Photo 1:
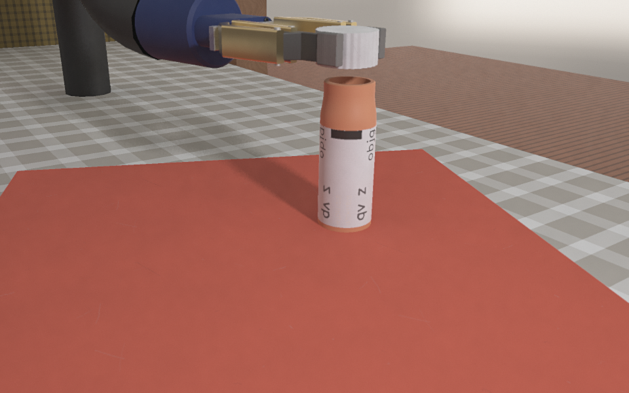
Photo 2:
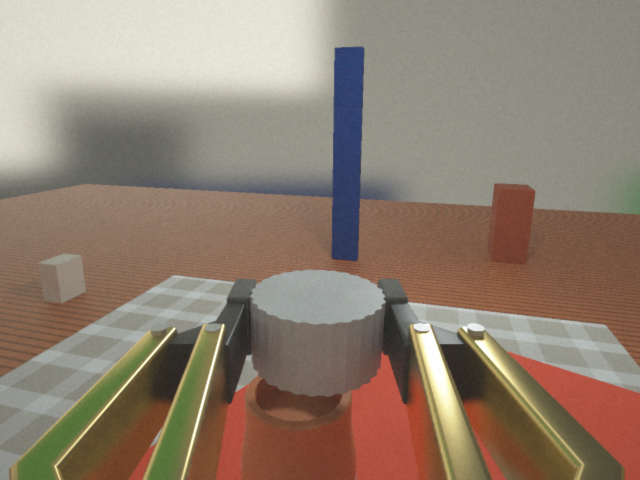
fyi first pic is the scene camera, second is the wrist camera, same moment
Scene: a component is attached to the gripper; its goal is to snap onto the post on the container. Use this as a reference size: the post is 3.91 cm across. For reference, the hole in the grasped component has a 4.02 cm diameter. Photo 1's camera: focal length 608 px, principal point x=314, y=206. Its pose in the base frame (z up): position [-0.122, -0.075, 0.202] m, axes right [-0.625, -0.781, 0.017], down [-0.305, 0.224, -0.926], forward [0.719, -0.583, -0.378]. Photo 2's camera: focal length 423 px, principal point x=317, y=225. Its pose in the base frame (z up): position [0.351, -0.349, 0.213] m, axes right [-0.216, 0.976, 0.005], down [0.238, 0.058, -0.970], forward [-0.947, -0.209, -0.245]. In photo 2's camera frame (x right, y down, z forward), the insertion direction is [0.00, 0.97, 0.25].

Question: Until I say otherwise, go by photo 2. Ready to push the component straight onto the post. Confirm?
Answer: Not yet. Shift the component 6 mm to the left and 1 mm toward the viewer. Then guide it straight on.
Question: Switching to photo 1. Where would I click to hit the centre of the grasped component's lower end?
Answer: x=346, y=63
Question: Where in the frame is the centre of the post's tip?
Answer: x=349, y=80
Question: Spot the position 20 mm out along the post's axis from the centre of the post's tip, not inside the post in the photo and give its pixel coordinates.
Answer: x=350, y=53
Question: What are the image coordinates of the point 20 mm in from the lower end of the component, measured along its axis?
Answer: x=347, y=35
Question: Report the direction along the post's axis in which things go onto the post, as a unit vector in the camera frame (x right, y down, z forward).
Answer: [-0.02, 0.93, 0.38]
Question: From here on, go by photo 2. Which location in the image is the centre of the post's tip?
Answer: x=298, y=390
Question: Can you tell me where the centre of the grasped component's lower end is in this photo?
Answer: x=316, y=355
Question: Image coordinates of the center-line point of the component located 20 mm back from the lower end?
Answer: x=317, y=304
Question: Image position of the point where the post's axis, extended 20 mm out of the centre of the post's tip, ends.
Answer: x=298, y=341
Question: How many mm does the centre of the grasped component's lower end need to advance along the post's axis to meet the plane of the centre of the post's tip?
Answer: 14 mm
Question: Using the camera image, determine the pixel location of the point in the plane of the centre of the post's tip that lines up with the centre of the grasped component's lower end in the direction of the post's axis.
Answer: x=316, y=389
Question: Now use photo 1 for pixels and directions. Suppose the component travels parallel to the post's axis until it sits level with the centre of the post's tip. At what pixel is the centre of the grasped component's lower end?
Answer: x=345, y=81
